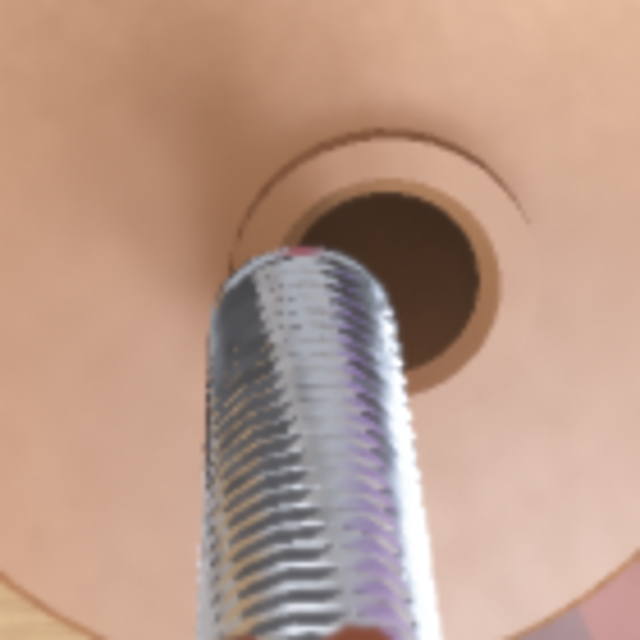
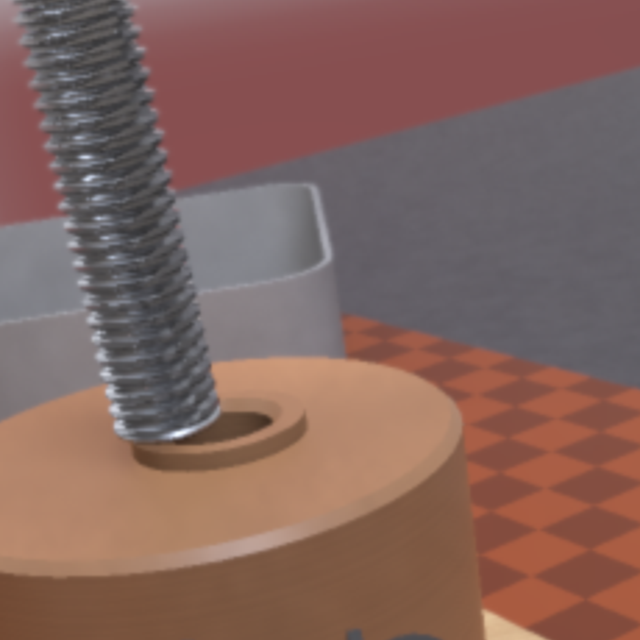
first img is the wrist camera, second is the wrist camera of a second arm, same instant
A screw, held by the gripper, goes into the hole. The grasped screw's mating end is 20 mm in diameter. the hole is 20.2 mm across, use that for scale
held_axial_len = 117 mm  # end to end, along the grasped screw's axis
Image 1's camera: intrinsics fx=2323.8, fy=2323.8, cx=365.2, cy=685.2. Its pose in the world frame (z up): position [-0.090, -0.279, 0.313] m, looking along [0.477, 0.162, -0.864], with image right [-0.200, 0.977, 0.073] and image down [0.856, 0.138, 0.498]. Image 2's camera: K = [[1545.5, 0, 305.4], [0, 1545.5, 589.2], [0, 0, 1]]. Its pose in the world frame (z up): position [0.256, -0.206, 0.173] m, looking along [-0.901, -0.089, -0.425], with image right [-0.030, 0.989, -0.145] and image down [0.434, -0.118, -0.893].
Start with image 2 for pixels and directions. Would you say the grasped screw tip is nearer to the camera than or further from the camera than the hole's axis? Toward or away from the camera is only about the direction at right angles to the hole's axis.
Nearer
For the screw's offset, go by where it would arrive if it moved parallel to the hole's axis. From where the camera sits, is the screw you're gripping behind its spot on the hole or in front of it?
In front
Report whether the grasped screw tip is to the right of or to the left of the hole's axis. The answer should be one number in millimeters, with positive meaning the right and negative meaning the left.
-9
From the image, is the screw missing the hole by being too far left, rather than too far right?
Yes
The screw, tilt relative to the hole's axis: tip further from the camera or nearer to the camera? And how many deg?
Further, 2°
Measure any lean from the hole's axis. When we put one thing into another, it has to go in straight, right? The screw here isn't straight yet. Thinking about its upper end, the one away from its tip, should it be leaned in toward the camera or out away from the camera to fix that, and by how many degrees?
Out away from the camera, 2 degrees.
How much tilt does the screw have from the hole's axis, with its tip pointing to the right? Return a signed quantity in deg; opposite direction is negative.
2
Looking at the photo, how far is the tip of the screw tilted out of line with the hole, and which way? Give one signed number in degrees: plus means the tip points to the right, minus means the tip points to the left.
2°
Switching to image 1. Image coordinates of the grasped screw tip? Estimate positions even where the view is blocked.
(302, 330)
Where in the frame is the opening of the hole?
(385, 291)
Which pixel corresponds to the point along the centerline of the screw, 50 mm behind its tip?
(313, 567)
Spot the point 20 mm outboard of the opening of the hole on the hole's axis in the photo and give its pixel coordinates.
(401, 364)
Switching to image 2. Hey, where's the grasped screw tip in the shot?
(168, 424)
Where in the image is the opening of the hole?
(216, 420)
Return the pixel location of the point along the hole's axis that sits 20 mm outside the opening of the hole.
(197, 313)
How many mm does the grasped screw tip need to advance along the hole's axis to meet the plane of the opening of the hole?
2 mm
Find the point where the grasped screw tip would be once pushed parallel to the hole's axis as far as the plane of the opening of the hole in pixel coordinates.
(171, 435)
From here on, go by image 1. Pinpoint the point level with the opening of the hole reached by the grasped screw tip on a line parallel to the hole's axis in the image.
(301, 323)
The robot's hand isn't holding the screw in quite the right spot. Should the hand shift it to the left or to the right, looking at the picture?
It should shift it to the right.
